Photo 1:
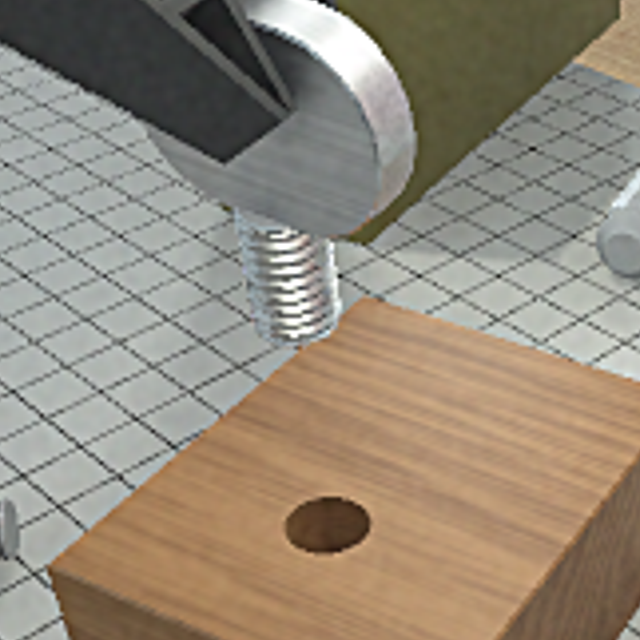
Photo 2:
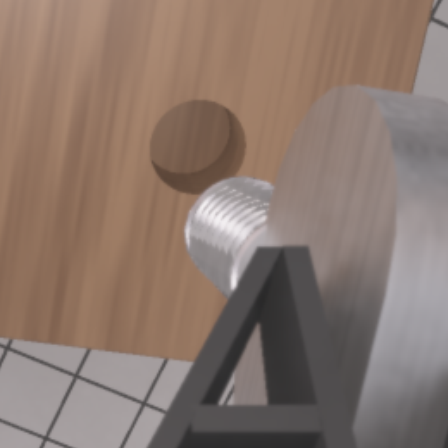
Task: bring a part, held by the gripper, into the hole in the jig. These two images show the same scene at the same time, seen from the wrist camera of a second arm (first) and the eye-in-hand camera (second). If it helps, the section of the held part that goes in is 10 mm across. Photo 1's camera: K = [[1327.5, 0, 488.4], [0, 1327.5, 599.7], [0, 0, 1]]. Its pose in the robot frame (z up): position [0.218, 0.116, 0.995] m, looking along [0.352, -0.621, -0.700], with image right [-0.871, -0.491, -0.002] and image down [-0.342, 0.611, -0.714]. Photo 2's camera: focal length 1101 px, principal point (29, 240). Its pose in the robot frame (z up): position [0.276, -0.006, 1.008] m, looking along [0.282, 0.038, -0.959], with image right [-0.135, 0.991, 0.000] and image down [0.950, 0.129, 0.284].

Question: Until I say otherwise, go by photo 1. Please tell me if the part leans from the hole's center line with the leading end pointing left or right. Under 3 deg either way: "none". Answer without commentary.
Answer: none
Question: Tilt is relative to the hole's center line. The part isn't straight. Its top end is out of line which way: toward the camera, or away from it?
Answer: toward
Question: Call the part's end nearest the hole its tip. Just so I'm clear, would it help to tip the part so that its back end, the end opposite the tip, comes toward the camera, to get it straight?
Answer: No
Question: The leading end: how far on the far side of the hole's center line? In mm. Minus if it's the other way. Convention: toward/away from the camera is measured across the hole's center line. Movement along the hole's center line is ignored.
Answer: +1.2
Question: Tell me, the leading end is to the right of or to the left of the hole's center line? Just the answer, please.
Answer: left
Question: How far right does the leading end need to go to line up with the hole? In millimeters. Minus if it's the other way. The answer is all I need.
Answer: +0.7
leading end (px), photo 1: (297, 321)
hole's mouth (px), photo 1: (327, 524)
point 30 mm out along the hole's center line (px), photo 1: (303, 320)
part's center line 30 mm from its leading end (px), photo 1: (259, 65)
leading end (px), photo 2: (237, 228)
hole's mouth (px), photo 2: (197, 147)
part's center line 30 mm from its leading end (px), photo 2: (372, 344)
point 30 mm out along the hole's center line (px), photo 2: (248, 217)
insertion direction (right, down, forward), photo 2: [0.00, -0.28, 0.96]
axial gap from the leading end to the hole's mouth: 29.2 mm
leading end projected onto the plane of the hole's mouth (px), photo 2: (191, 158)
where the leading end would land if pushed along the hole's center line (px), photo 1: (320, 519)
